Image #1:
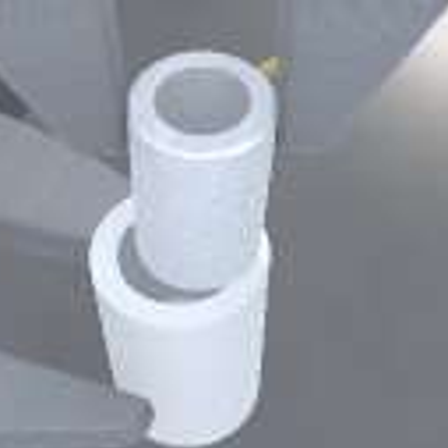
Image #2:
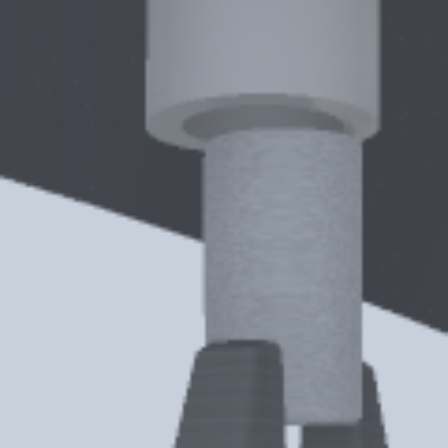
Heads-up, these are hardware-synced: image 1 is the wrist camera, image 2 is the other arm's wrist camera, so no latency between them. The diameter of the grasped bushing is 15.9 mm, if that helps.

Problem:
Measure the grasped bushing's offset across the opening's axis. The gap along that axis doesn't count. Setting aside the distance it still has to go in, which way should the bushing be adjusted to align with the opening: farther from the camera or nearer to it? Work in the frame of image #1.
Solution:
Nearer
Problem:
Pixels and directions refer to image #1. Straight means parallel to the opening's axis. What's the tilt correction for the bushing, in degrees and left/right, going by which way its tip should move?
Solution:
2° right
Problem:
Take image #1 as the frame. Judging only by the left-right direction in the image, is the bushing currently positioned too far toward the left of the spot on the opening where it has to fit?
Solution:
No
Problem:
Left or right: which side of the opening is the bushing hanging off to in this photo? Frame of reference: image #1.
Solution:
right
